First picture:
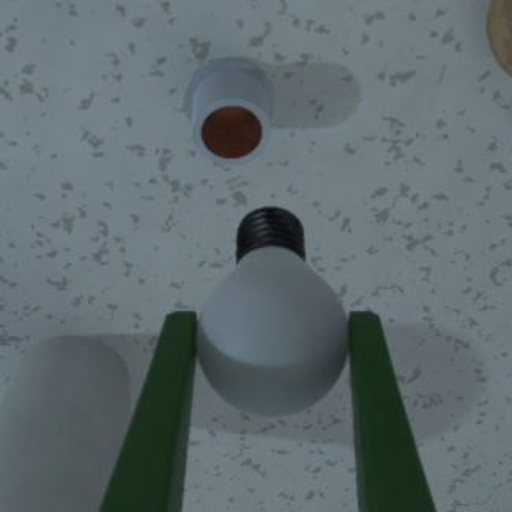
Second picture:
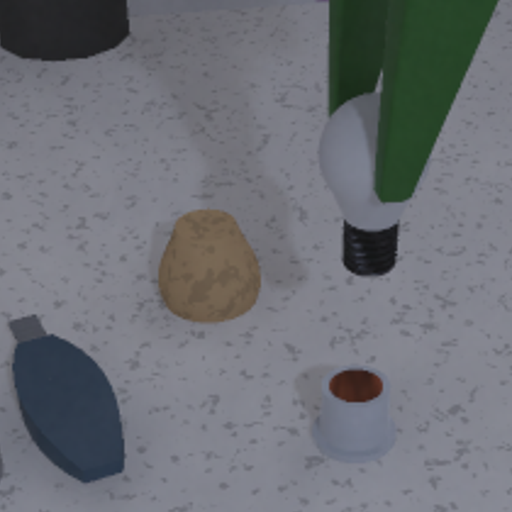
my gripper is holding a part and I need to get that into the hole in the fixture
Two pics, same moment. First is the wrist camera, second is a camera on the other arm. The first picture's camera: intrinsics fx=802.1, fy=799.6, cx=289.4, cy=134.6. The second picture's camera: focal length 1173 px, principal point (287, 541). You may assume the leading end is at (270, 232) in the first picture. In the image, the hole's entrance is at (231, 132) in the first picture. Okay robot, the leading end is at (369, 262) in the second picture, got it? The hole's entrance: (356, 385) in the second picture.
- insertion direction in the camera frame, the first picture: [-0.09, -0.50, 0.86]
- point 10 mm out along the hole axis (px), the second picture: (357, 350)
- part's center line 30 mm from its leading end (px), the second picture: (375, 134)
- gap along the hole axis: 28.3 mm
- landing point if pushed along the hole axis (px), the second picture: (364, 367)
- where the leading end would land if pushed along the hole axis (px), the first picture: (260, 149)
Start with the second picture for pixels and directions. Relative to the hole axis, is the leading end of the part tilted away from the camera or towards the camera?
away
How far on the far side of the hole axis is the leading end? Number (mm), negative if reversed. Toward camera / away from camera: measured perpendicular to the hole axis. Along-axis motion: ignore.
6.9
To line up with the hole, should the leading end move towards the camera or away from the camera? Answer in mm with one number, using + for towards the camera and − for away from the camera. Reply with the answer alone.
6.9
